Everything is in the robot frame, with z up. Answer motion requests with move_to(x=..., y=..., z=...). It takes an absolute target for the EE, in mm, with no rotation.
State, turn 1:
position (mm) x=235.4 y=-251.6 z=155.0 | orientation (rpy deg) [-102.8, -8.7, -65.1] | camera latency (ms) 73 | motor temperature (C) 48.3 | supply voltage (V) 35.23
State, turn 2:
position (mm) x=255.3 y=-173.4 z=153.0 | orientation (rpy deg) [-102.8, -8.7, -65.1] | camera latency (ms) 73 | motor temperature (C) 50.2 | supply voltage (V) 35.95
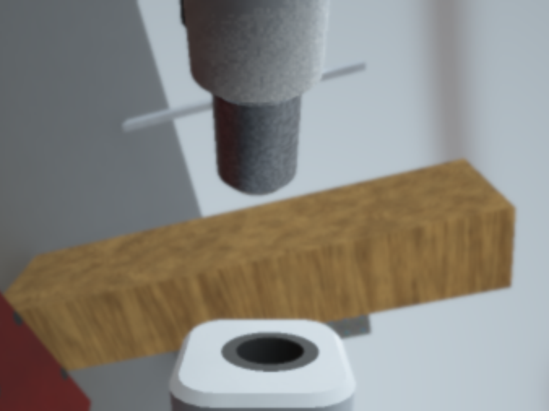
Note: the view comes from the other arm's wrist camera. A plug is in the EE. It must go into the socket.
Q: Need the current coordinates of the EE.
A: x=255.3 y=-173.4 z=153.0
